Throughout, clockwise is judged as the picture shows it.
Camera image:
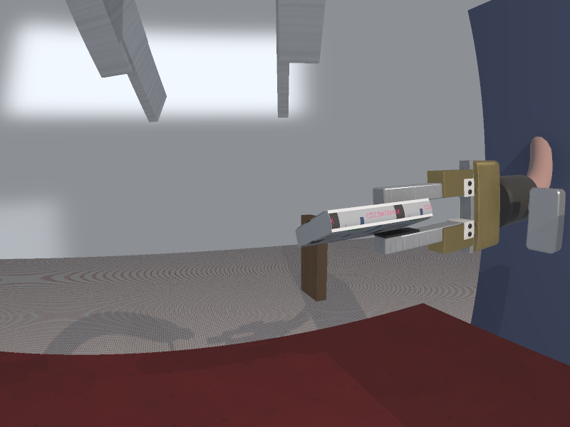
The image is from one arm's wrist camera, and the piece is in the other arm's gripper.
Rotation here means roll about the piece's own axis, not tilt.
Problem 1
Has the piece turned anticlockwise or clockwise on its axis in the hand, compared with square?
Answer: Anticlockwise
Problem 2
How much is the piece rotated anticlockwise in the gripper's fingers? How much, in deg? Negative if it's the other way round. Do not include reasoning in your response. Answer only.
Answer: 19
